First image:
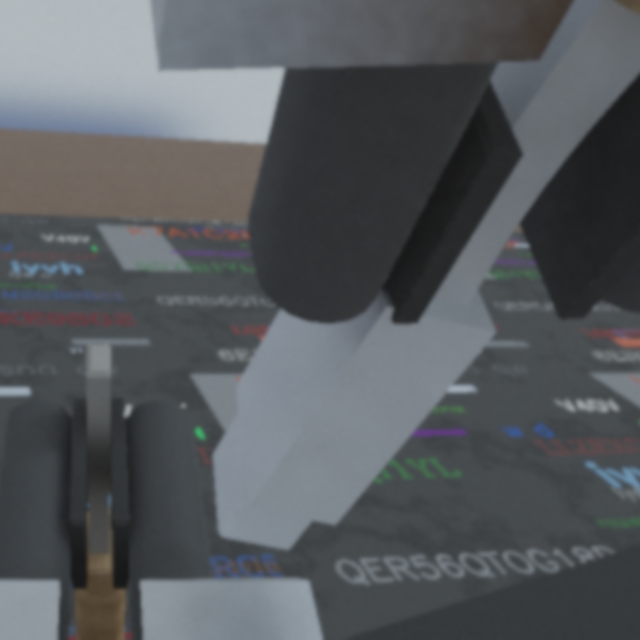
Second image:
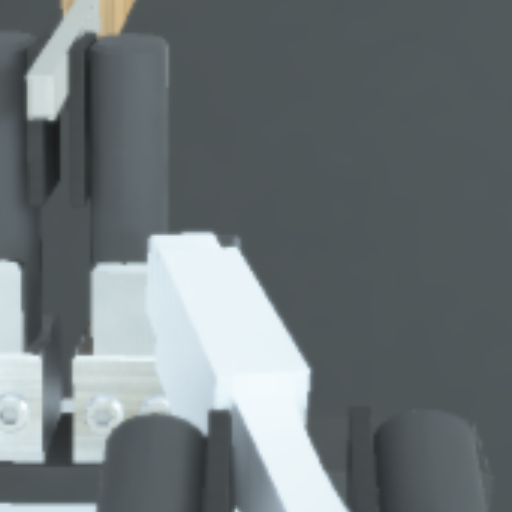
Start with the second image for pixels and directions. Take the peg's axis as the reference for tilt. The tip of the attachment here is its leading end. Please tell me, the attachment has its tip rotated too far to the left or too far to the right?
Too far to the left.
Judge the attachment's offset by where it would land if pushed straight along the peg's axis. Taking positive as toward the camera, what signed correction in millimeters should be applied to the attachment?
+17 mm
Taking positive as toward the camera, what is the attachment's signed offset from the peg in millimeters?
-17 mm
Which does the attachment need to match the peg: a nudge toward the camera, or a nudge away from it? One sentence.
It needs a nudge toward the camera.
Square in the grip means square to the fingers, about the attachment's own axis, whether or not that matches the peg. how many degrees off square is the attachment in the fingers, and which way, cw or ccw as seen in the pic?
5° cw
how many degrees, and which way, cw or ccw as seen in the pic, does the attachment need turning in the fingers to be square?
5° ccw
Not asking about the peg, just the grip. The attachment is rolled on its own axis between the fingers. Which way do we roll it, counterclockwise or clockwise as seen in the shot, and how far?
Counterclockwise, 5°
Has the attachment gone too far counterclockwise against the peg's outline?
No
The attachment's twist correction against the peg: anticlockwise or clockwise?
The twist correction is anticlockwise.
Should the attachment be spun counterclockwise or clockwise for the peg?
Counterclockwise
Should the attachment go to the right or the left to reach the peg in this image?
The left
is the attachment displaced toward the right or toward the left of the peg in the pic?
toward the right
